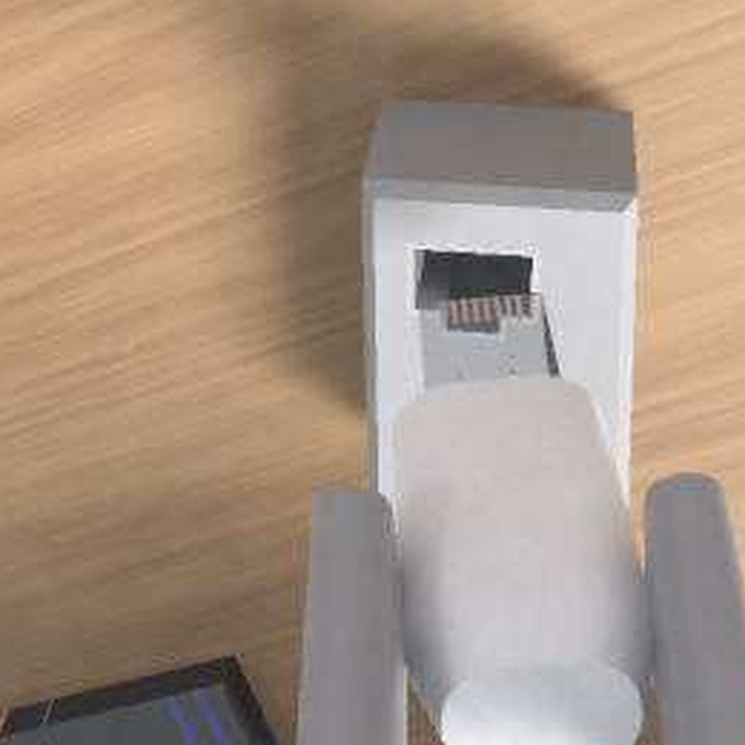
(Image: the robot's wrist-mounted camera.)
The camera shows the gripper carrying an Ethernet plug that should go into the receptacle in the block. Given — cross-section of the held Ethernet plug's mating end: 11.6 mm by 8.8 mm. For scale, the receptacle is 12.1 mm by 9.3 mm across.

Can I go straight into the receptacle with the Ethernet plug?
Not yet. Swing the Ethernet plug's back end 9 deg left, pivoting on its tip. Twist it 4 deg clockwise, as seen from its back end. Move the Ethernet plug 1.3 mm left and 4.1 mm farther from the camera. Then push it straight in.
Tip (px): [481, 326]
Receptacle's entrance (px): [472, 283]
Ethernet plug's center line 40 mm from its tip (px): [536, 684]
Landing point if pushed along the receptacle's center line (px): [489, 250]
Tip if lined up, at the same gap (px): [463, 361]
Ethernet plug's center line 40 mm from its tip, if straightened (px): [443, 677]
